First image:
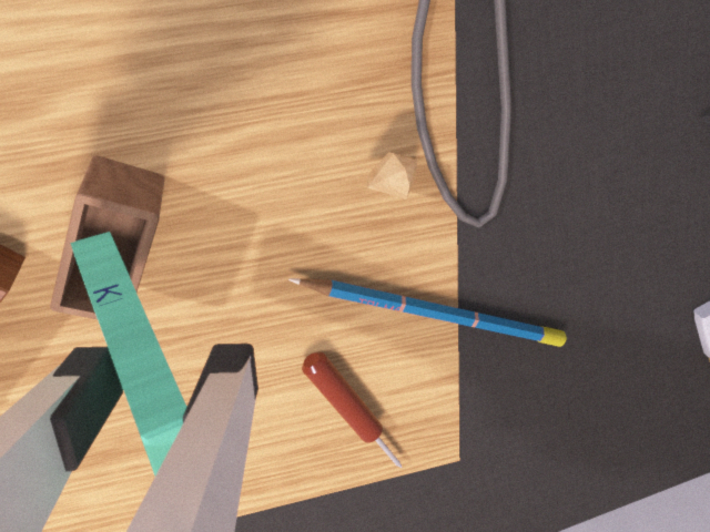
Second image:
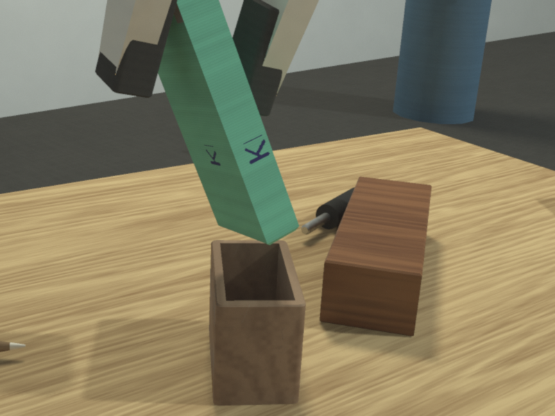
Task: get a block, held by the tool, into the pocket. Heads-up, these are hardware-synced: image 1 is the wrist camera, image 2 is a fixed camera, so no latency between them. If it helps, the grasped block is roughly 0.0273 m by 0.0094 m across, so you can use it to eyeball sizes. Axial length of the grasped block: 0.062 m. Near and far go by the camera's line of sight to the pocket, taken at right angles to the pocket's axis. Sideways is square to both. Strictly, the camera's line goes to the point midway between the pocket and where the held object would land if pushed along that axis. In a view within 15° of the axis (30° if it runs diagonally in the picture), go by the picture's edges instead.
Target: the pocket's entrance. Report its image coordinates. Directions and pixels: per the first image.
(103, 264)
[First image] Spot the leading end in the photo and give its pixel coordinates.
(102, 274)
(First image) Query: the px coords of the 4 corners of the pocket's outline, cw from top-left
(84, 203), (149, 220), (120, 318), (59, 306)
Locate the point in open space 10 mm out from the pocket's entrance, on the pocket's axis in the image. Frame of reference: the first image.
(98, 283)
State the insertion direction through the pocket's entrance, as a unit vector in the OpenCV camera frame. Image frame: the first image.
[-0.21, -0.52, 0.83]
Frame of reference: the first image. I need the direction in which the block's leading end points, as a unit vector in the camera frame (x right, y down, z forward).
[-0.51, -0.61, 0.61]
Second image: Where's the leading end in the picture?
(257, 228)
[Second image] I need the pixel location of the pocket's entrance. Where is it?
(254, 269)
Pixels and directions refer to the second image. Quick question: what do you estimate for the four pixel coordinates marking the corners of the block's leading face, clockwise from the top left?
(223, 227), (247, 214), (295, 230), (269, 245)
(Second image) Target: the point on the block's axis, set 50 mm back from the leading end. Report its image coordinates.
(186, 40)
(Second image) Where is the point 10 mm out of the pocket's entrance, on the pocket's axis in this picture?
(256, 235)
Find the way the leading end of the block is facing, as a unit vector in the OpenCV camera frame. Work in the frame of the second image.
[0.32, 0.89, 0.33]
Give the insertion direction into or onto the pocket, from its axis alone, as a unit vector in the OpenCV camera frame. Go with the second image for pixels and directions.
[-0.05, 0.93, 0.36]
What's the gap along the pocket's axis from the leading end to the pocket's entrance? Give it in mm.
14 mm
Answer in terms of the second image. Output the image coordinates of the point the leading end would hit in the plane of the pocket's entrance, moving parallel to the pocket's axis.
(255, 279)
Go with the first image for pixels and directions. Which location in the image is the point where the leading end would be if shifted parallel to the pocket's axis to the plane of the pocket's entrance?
(109, 248)
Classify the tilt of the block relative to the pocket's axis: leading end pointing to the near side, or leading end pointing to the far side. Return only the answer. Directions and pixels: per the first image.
Near side
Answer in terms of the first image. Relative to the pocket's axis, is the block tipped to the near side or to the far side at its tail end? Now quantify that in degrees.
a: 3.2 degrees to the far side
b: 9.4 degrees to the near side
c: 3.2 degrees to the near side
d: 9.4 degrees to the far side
a
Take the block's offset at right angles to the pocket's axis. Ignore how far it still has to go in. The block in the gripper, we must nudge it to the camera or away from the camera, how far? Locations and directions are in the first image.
Away from the camera, 6 mm.
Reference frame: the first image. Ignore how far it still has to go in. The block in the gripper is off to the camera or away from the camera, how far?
To the camera, 6 mm.
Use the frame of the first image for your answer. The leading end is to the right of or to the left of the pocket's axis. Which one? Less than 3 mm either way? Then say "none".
none
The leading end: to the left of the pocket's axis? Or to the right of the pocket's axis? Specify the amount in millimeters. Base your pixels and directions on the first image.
0 mm
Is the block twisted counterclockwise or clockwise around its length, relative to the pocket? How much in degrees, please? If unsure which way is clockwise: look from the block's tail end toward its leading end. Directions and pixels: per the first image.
Counterclockwise, 24.9 degrees
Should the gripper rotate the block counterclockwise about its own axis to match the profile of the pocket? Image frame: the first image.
No
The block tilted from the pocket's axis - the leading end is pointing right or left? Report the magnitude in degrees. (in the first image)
Left, 21.7 degrees
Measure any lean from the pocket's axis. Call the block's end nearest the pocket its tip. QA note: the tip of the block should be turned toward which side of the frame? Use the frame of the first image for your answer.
Right
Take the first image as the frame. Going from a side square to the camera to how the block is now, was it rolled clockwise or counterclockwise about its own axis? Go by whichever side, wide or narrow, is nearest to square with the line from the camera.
Clockwise
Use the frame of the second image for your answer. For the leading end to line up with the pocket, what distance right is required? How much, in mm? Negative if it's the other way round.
0
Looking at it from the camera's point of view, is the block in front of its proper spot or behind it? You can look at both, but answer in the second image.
front
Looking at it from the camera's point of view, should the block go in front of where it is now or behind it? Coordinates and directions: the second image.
behind
